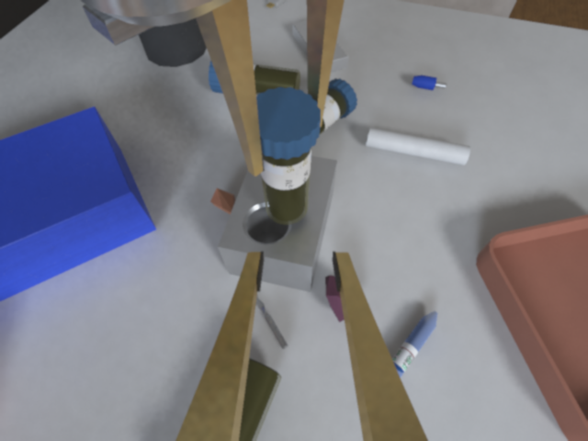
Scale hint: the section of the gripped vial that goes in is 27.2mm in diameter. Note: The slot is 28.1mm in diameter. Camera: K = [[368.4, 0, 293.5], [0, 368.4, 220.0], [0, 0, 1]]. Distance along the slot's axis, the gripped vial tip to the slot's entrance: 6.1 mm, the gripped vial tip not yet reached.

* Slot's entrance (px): (267, 222)
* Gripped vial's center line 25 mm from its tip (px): (286, 185)
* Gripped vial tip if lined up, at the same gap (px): (266, 217)
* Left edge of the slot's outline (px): (245, 225)
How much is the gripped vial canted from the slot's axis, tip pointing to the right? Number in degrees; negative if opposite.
0
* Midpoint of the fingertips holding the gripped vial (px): (286, 149)
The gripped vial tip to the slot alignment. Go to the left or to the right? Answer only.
Left
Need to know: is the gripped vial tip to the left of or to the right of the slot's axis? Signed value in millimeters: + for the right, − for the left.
13.6
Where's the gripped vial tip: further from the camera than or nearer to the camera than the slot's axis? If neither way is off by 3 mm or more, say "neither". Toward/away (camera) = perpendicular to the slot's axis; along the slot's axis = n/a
Further
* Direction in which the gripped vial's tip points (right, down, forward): [0.00, 0.48, 0.88]
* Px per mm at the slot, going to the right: 1.5
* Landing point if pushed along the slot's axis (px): (287, 211)
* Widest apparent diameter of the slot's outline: 43 px
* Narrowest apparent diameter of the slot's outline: 37 px
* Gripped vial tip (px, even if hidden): (286, 206)
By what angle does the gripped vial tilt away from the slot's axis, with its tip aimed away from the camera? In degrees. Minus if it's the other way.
3
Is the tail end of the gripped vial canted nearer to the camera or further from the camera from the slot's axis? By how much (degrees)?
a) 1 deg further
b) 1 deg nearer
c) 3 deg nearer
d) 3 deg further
c
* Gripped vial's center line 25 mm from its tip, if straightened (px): (285, 183)
